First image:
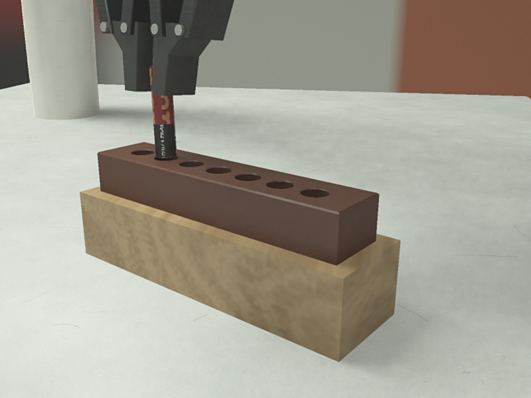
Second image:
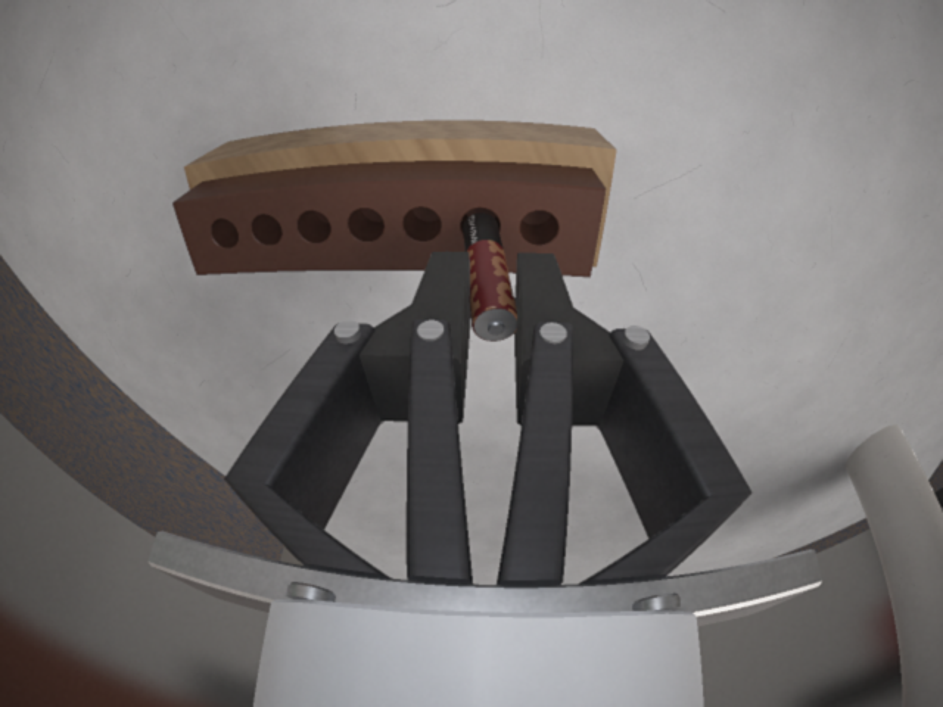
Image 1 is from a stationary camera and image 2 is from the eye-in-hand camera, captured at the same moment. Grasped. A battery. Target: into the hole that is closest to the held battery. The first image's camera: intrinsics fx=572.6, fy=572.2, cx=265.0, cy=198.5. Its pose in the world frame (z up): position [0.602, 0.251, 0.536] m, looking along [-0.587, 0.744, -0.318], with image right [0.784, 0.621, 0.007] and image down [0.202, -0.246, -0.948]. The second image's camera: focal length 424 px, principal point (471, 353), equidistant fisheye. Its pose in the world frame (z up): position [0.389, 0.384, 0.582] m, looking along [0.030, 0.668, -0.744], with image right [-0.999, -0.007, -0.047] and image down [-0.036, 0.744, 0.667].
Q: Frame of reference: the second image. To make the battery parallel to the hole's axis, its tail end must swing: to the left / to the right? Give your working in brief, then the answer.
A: Leading end at (480, 227)
30 mm back along its center line: (489, 287)
If it were straight, that would be at (476, 279)
The difference has a component of 13.7 px to the right
At about 4.14 px/mm, that's 13.7 / 4.14 = 3.3 mm
Its tail end leans asin(3.3 / 30) = 6° that way, so its leading end points to the left
Answer: left

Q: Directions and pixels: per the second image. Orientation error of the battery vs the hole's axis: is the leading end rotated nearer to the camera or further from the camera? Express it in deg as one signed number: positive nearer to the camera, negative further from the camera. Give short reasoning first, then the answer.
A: Leading end at (480, 227)
30 mm back along its center line: (489, 287)
If it were straight, that would be at (476, 279)
The difference has a component of 6.8 px further from the camera
At about 3.48 px/mm, that's 6.8 / 3.48 = 2.0 mm
Its tail end leans asin(2.0 / 30) = 4° that way, so its leading end points nearer to the camera
Answer: 4

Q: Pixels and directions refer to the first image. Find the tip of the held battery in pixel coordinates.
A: (166, 156)

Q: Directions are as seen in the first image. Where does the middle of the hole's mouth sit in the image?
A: (166, 157)

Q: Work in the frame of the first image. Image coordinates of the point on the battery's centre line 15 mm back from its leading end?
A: (164, 126)

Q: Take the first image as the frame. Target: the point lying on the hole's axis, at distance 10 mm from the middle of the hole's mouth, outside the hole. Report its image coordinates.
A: (165, 138)

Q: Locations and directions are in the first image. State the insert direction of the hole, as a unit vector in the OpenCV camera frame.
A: [-0.01, 0.95, 0.32]

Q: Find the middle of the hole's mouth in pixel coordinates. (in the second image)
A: (480, 226)

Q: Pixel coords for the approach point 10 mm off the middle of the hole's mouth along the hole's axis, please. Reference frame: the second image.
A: (479, 240)

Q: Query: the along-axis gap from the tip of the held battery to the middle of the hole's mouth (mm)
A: 0.8

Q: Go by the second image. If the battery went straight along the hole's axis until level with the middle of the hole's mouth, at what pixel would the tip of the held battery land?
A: (480, 226)

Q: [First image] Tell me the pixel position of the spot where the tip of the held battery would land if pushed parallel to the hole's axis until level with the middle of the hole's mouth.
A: (166, 157)

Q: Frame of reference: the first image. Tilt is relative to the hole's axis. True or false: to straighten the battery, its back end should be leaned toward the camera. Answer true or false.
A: true

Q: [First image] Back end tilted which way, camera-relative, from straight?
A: Away from the camera.
